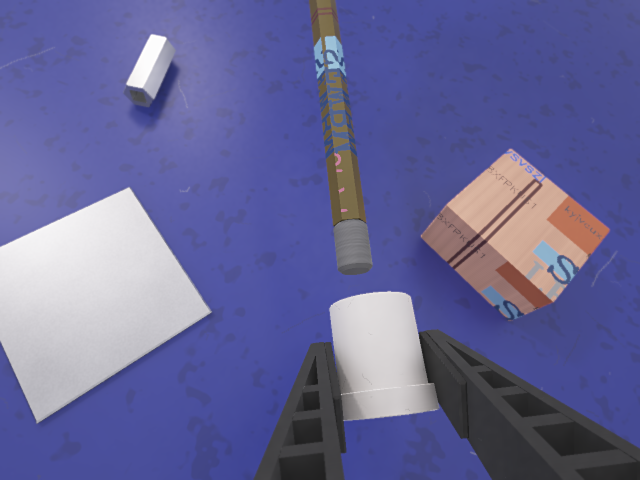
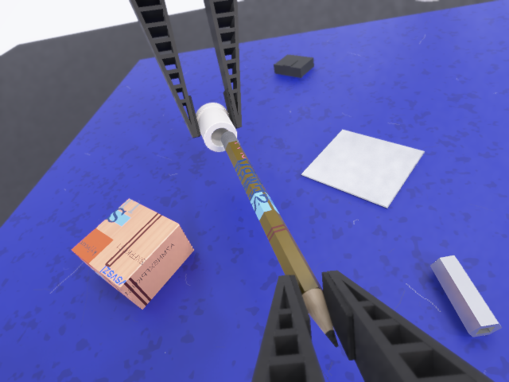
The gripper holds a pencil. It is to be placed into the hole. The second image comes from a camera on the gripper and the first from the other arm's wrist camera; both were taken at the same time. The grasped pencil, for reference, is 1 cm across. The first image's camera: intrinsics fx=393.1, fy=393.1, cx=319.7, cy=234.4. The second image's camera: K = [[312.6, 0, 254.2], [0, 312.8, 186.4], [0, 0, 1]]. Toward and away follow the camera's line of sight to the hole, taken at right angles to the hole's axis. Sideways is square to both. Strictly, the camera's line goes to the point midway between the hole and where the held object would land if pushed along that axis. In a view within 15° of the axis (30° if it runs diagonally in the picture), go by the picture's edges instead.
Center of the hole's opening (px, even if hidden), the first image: [369, 302]
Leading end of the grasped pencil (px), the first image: [355, 271]
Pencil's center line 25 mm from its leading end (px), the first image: [345, 192]
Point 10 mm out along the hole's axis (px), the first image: [364, 269]
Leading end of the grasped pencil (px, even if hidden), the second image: [227, 137]
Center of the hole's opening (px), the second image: [221, 137]
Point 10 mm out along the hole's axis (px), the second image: [224, 144]
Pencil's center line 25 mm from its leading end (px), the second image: [237, 155]
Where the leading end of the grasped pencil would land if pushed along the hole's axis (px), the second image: [224, 131]
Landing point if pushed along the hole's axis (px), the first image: [360, 300]
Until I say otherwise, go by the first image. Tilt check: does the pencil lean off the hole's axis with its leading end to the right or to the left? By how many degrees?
Left, 2 deg
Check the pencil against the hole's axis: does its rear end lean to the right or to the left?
Right
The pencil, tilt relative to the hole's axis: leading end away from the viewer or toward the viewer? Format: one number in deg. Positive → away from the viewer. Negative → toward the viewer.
3
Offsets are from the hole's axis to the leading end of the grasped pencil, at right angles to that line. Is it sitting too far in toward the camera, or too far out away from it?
Too far in toward the camera
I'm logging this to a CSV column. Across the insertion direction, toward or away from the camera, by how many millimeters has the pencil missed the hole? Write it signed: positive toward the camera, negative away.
4.0
